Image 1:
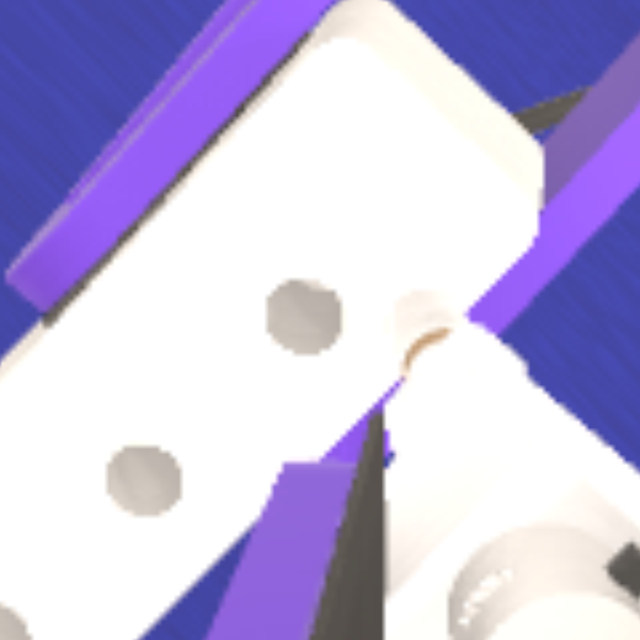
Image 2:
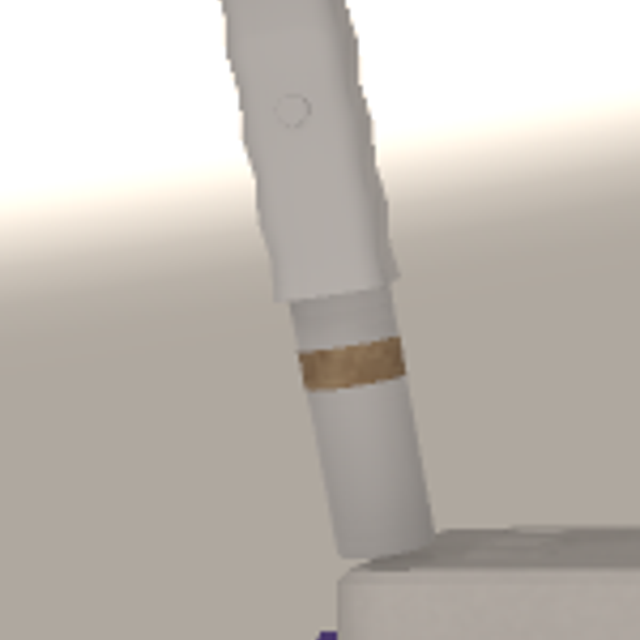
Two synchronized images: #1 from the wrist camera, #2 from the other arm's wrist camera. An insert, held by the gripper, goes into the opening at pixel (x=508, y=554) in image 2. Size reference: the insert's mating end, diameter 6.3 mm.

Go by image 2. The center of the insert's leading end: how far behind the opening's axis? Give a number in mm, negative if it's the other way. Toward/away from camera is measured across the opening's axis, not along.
-6

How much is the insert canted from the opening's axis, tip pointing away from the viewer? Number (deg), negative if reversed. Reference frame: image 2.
8

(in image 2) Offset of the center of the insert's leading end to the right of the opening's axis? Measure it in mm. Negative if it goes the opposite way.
-8

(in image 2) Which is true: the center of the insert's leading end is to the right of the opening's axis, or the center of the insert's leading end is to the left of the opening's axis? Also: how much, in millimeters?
Left, 8 mm
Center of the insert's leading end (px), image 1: (426, 323)
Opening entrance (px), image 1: (304, 316)
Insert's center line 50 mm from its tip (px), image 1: (528, 582)
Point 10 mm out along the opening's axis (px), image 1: (288, 359)
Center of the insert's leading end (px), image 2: (387, 548)
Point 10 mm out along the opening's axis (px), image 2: (506, 402)
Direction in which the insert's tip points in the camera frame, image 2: [0.15, 0.96, 0.23]
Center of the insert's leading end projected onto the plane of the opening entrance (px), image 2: (387, 560)
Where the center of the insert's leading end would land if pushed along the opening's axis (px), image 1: (427, 320)
